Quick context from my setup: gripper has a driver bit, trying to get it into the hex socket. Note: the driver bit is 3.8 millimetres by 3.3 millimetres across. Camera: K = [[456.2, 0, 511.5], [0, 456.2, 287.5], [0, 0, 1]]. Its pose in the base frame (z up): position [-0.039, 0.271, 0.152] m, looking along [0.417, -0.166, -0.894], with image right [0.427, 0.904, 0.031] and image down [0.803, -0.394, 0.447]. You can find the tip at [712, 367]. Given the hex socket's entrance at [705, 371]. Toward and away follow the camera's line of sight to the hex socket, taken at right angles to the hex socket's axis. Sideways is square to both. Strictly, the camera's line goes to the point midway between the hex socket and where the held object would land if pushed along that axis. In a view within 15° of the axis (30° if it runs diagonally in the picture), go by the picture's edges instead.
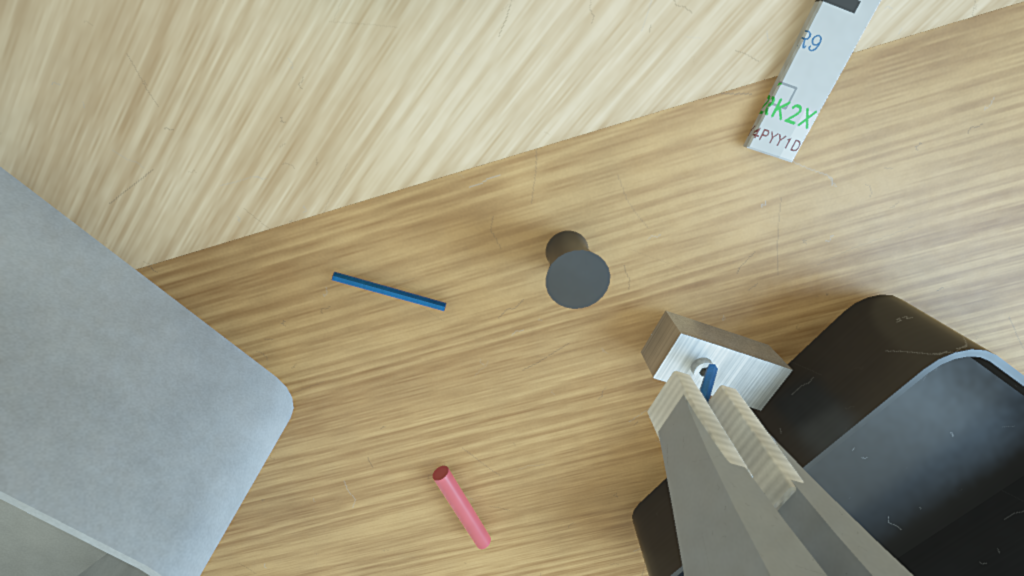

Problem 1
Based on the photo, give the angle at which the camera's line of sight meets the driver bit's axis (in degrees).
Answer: 24
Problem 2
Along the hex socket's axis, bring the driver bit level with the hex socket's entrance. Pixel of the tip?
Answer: [710, 364]
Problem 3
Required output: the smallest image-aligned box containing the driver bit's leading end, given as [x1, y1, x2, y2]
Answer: [707, 363, 717, 372]
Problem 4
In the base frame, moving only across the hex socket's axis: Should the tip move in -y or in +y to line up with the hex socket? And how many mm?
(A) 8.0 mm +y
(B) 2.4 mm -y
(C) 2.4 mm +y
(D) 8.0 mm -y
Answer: B
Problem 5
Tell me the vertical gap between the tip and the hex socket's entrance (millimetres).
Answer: 2.0
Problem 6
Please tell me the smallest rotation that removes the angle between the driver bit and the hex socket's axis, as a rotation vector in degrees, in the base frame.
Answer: [-24, 22, 0]
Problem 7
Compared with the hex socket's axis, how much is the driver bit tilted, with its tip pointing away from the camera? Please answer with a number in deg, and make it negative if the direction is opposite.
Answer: 27
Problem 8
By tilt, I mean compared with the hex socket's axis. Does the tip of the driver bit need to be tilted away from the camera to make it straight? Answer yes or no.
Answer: no
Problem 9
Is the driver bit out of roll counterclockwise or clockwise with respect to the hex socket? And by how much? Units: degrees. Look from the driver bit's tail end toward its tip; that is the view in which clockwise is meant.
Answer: Can't tell exactly from this view: probably between 26° clockwise and 3° counterclockwise. A closer look or another angle would help.
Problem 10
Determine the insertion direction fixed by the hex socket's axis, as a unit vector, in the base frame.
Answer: [0.00, 0.00, -1.00]
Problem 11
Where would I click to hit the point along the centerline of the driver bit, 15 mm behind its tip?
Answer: [707, 385]
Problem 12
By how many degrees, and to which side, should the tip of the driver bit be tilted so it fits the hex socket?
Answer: 18° to the left
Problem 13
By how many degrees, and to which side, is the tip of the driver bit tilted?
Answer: 18° to the right
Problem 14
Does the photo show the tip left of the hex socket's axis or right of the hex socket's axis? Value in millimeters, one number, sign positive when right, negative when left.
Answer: 2.9
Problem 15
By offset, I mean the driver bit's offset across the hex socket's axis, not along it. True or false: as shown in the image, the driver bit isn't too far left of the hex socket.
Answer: True
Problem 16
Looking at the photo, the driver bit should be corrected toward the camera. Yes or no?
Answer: No
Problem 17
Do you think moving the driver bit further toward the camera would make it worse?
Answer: Yes
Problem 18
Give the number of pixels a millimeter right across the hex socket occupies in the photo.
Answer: 2.9
